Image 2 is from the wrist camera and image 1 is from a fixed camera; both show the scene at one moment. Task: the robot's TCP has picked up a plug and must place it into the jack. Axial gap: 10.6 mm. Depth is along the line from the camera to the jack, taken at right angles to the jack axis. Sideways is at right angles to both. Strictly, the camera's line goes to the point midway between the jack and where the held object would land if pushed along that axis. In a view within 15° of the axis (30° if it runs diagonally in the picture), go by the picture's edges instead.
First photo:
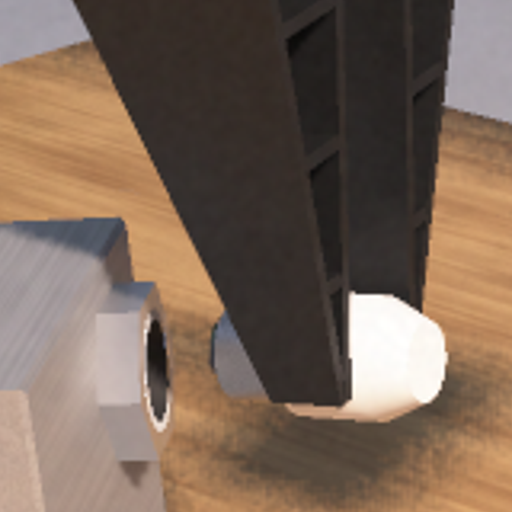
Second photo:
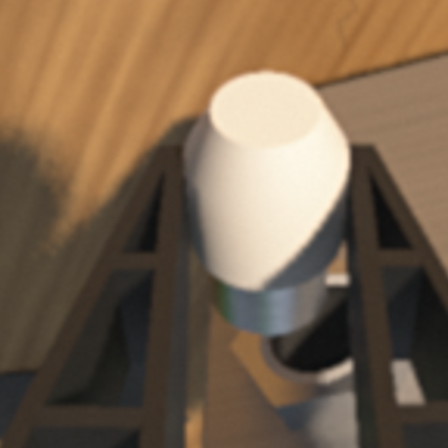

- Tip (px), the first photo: (227, 348)
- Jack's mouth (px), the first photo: (157, 370)
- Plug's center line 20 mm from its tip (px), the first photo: (339, 355)
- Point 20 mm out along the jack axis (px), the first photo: (284, 365)
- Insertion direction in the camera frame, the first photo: [-1.00, 0.03, 0.08]
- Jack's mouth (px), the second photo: (322, 327)
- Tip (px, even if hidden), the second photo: (268, 298)
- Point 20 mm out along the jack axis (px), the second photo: (271, 239)
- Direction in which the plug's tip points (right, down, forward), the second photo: [-0.05, 0.75, 0.66]
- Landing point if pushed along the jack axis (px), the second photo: (295, 342)
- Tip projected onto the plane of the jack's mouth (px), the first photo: (160, 351)

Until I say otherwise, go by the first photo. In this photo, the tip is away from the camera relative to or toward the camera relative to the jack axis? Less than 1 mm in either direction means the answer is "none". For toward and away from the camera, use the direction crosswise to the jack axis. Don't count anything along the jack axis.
Away

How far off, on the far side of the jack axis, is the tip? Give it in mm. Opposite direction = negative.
3.2

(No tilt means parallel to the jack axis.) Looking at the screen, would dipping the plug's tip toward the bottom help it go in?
Yes

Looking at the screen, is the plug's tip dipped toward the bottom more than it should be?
No

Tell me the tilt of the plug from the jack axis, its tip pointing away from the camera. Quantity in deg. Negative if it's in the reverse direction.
20

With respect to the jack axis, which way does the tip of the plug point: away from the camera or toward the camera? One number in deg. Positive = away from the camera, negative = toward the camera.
20

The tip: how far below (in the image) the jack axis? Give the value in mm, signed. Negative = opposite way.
-2.9

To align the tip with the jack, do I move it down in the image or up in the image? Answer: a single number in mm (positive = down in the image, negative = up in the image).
2.9
